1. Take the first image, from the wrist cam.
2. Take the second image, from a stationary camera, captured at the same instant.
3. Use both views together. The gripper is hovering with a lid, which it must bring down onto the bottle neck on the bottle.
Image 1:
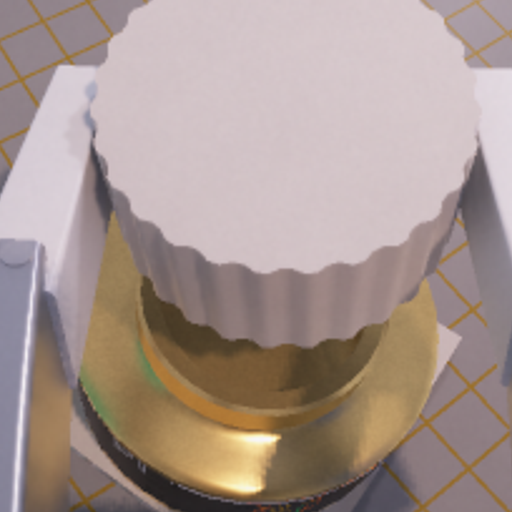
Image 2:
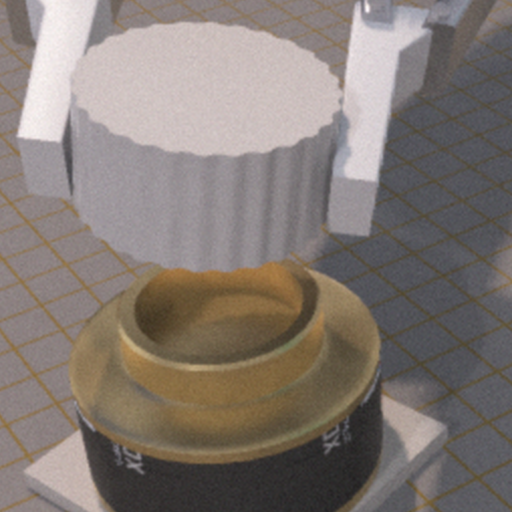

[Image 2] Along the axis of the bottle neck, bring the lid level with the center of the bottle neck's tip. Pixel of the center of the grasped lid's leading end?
[217, 314]
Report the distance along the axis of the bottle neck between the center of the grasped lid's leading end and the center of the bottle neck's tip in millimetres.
34.1 mm
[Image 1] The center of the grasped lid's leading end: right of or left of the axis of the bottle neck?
left
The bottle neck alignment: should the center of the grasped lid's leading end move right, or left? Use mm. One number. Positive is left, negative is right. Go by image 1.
-1.7
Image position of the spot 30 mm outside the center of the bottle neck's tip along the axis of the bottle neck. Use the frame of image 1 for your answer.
[285, 225]
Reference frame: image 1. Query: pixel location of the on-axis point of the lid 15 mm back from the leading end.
[285, 144]
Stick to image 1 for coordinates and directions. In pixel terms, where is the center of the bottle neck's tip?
[265, 292]
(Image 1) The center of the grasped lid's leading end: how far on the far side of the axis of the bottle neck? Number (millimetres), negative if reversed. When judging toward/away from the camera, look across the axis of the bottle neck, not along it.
4.6
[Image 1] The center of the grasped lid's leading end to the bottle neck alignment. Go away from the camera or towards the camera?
towards
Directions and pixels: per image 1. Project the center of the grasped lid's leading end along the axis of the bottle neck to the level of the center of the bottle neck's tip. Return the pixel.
[262, 270]
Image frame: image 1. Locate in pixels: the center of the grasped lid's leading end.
[286, 190]
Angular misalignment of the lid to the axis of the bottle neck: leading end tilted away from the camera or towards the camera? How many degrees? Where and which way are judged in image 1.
2 deg away
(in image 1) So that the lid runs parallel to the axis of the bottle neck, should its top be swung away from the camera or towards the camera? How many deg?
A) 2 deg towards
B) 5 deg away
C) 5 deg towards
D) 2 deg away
D
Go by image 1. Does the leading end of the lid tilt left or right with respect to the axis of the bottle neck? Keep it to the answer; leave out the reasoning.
right
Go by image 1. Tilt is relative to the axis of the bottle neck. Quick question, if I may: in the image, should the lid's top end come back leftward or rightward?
It should come back 8° rightward.
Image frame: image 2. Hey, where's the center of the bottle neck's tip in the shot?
[218, 302]
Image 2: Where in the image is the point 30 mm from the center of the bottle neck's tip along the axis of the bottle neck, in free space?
[205, 200]
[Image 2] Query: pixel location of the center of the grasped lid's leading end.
[202, 196]
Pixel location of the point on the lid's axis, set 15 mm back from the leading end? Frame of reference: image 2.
[205, 140]
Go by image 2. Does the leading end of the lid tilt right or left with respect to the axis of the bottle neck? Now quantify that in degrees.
8 deg left
